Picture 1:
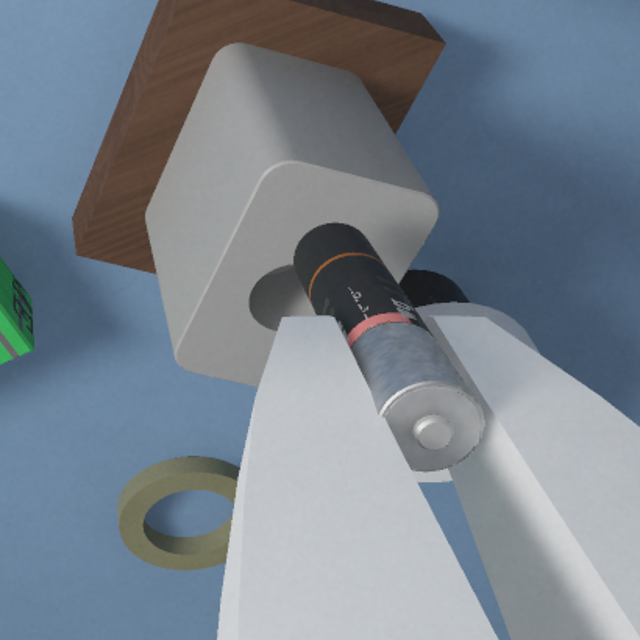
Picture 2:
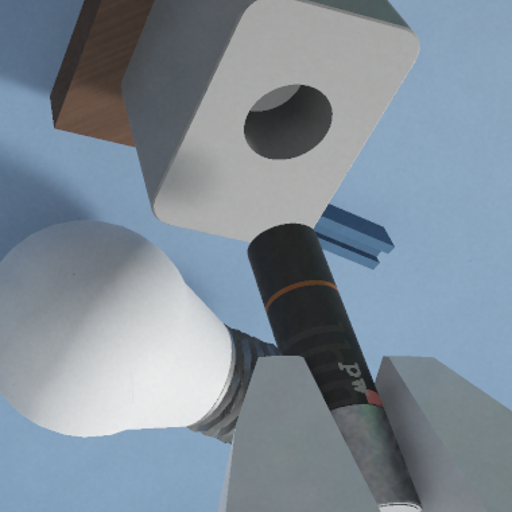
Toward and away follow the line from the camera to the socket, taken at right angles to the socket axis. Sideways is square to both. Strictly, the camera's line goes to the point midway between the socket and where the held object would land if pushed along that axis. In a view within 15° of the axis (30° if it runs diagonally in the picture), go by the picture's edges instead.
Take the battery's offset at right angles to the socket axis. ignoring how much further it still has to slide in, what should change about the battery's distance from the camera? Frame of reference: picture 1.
make it farther
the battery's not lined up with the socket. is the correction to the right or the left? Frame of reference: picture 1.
to the left
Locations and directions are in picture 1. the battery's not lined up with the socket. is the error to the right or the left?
to the right
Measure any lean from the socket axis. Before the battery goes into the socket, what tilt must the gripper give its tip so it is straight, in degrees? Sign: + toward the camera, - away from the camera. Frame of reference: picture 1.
+14°
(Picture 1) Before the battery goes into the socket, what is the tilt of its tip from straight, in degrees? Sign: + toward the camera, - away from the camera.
-14°
